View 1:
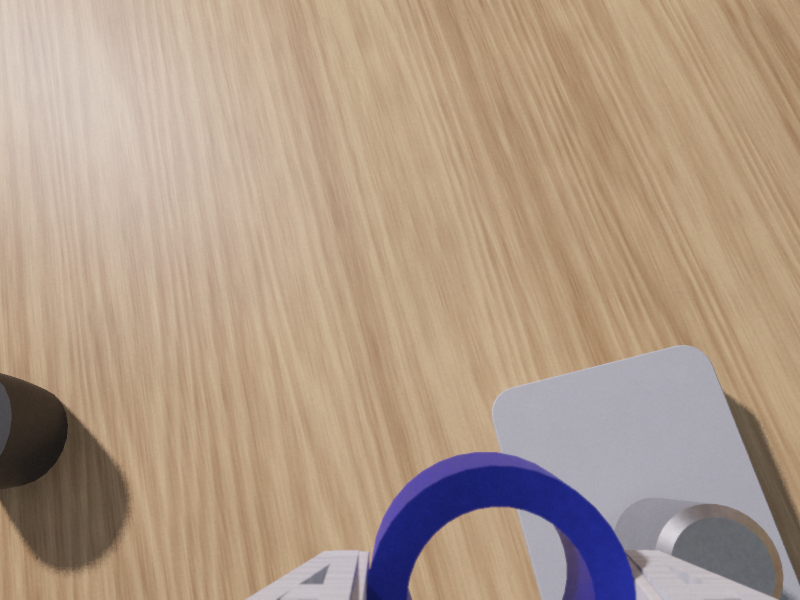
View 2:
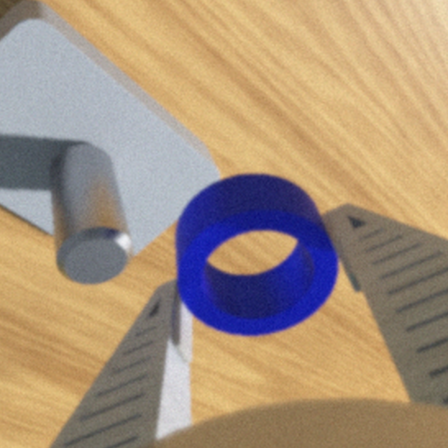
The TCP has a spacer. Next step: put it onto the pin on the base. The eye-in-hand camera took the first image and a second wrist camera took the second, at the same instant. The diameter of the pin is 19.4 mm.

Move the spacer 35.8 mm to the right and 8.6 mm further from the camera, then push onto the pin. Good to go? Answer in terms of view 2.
No. That move goes the wrong way. Tilt the spacer's rear end 10 deg to the right and 7 deg further from the camera, pivoting on its leading end. Shift the spacer 35.8 mm to the left and 8.6 mm further from the camera. Then guide it straight on.
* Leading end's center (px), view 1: (486, 568)
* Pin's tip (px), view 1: (722, 568)
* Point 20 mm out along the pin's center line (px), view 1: (777, 590)
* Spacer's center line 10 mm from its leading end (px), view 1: (496, 594)
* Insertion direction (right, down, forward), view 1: [0.15, 0.28, 0.95]
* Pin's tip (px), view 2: (96, 262)
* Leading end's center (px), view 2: (248, 234)
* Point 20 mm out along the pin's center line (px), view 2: (106, 328)
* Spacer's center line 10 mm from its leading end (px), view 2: (255, 265)
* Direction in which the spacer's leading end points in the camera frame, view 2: [-0.06, -0.43, 0.90]
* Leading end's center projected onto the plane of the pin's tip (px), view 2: (226, 191)
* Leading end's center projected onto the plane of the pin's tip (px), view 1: (487, 555)

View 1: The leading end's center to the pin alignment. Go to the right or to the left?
Right

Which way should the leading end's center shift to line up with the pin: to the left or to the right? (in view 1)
Right
